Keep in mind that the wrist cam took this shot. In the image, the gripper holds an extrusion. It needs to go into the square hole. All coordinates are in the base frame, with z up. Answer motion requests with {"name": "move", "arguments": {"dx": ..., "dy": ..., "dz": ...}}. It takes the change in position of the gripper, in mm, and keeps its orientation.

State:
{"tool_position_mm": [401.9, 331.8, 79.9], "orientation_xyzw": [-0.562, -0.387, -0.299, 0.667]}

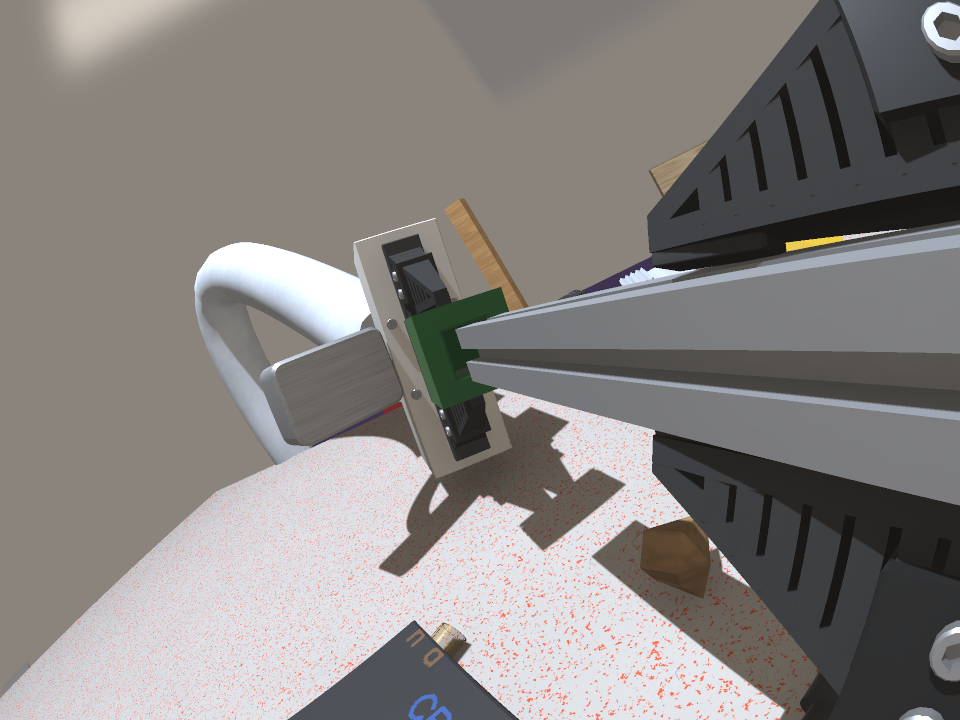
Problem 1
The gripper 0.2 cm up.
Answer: {"name": "move", "arguments": {"dx": 0.0, "dy": 0.0, "dz": 2.0}}
